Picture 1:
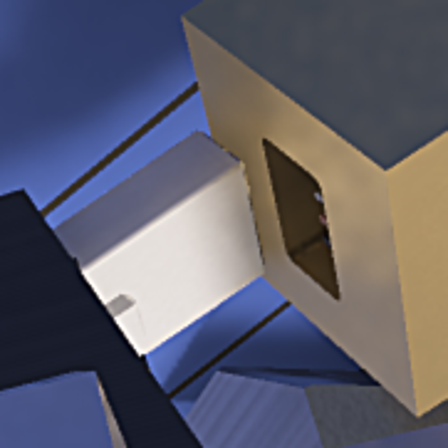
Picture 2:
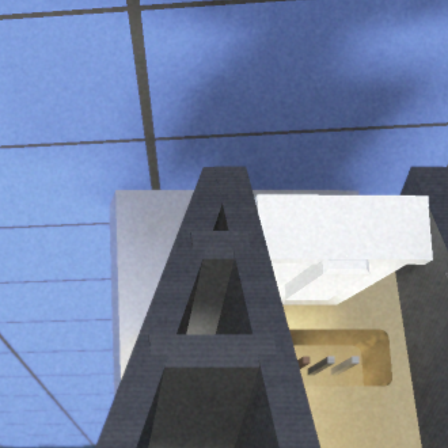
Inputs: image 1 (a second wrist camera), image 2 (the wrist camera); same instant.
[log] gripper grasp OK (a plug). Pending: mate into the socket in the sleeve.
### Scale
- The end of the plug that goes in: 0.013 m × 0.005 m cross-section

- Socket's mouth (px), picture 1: [302, 221]
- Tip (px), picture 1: [234, 201]
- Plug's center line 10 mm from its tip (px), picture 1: [120, 278]
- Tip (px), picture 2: [274, 280]
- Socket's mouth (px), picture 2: [322, 357]
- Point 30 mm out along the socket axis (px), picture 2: [423, 295]
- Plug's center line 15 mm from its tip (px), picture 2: [314, 250]
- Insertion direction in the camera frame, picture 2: [-0.01, 0.27, 0.96]
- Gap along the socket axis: 0.3 mm
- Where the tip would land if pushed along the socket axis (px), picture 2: [273, 281]
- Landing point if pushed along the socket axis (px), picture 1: [237, 198]

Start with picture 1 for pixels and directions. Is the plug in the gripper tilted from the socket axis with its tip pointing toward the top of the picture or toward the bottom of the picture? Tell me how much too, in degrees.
1.1 degrees up

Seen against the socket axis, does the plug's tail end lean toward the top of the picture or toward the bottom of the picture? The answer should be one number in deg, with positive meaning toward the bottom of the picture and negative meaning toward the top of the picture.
1.1

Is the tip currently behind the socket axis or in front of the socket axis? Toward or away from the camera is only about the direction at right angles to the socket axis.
Behind

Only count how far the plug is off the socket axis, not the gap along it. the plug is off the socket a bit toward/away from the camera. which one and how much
away, 8.2 mm

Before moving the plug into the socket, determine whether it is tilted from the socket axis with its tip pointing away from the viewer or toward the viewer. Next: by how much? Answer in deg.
1.8 degrees away

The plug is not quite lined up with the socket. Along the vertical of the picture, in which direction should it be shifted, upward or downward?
Downward
